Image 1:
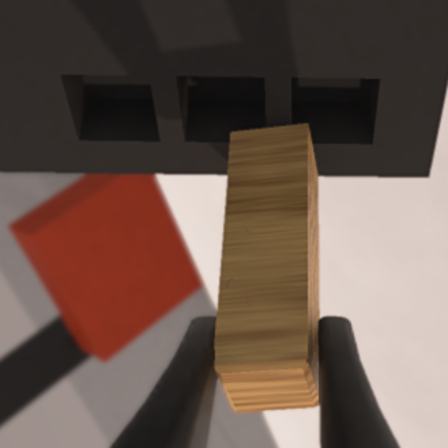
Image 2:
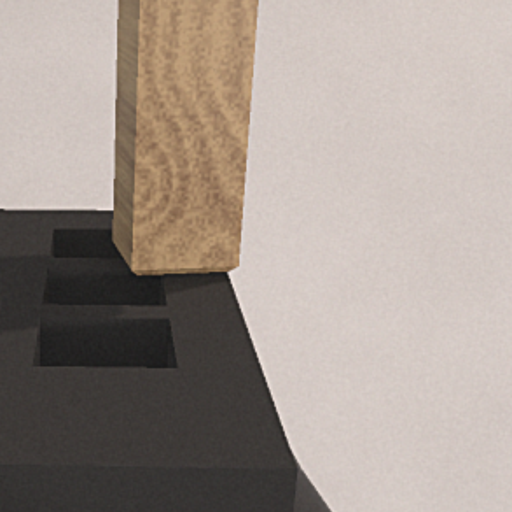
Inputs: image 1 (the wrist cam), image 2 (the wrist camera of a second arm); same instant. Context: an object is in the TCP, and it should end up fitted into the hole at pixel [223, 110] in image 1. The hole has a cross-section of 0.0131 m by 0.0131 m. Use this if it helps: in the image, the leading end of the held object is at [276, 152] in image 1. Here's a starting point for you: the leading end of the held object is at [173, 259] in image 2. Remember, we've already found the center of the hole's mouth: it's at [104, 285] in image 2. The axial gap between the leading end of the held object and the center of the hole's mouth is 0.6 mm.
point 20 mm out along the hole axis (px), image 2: [107, 98]
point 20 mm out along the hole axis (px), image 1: [214, 208]
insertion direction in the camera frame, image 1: [0.01, -0.83, 0.56]
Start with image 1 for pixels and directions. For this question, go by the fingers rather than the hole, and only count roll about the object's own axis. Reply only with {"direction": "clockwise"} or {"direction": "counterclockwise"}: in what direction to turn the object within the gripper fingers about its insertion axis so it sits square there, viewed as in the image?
{"direction": "clockwise"}
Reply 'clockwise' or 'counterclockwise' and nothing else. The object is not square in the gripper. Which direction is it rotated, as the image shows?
counterclockwise
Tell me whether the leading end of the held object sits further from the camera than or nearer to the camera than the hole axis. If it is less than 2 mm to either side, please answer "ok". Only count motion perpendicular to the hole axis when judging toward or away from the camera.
further
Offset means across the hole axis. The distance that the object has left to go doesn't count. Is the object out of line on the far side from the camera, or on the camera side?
On the far side from the camera, 7.4 mm.
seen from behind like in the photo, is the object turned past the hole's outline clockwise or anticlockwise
anticlockwise
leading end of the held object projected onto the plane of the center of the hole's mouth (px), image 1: [276, 149]
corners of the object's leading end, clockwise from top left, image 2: [120, 248], [206, 245], [229, 271], [137, 275]
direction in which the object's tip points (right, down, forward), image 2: [0.00, 0.91, 0.42]
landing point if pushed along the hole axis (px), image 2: [172, 264]
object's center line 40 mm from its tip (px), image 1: [269, 363]
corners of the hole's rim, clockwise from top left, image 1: [175, 76], [264, 77], [266, 143], [184, 142]
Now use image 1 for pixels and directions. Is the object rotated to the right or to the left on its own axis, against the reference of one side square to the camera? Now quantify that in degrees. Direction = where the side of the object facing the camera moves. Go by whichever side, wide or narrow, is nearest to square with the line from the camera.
left, 11 degrees
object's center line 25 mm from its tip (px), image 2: [183, 32]
